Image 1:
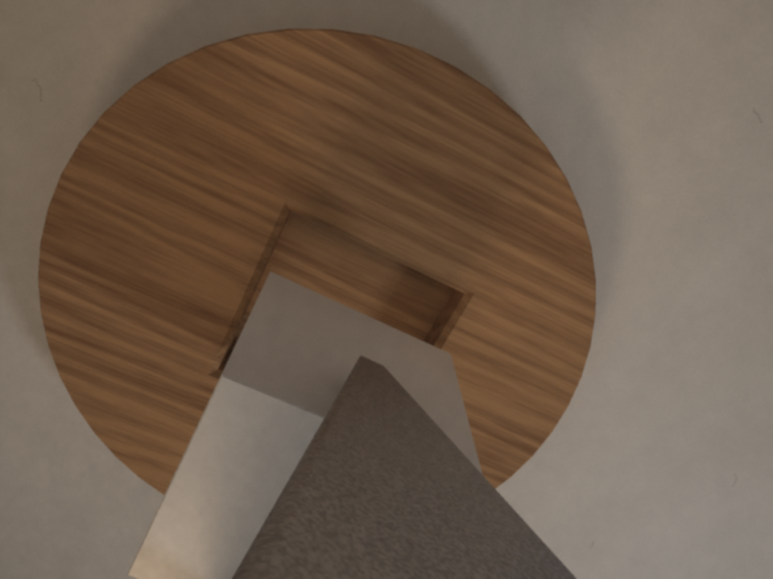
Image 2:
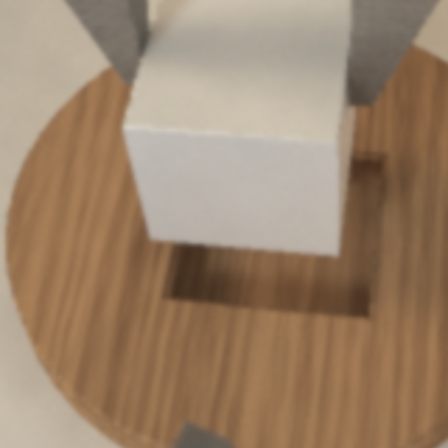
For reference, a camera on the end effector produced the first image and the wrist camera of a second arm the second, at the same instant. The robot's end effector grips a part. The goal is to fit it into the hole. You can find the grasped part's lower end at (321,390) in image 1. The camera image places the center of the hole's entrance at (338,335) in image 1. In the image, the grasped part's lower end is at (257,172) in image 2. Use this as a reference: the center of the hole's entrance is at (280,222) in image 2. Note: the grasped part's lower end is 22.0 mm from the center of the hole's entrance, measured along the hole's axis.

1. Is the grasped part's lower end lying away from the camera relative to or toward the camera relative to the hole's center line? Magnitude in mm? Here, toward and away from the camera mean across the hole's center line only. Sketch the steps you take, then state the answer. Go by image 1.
Image 1: leading end at (321,390), hole at (338,335)
Image 2: leading end at (257,172), hole at (280,222)
Let g be the gap along the axis, d the offset away from image 1's camera, and s the offset to the right in image 1
s ≈ -2.0 mm
In image 1 it looks 14.7 mm out along the axis: 0.43 g + 0.9 d + 0.01 s = 14.7
In image 2 it looks 13.8 mm out along the axis: 0.58 g - 0.12 d - 0.8 s = 13.8
Solving: g = 22.2 mm, d = 5.7 mm
Final answer: 5.7 mm away
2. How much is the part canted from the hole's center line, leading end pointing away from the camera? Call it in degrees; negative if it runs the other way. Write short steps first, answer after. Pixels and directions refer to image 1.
If it were straight, the part would be seen about 31° from end-on
It's seen about 33° from end-on
Its tail end leans 33 - 31 = 2° away from the camera, so its leading end points toward the camera
Final answer: -2
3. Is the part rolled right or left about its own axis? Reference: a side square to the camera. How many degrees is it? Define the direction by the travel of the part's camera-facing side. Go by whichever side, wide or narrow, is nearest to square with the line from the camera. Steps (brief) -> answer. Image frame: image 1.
Across its leading end, its midline runs from (232,352) to (404,425)
Square to the camera, that would run from (225,377) to (414,402)
So it's rolled about 18° right
Final answer: 18° right
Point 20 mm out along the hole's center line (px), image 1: (332,367)
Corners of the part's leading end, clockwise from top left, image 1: (270,270), (450,353), (363,489), (197,425)
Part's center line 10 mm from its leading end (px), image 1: (317,412)
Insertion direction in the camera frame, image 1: [-0.01, -0.35, 0.94]
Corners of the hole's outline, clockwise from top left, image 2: (201,141), (382,157), (369,314), (169,294)
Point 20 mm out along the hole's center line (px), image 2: (279,179)
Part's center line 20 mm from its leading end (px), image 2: (252,125)
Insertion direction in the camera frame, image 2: [0.00, 0.60, 0.80]
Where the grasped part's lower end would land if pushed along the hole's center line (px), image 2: (259,220)
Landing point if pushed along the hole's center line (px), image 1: (328,351)
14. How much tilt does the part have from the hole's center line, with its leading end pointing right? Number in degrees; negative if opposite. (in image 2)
2
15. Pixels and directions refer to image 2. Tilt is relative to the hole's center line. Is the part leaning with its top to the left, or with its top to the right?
Top to the left
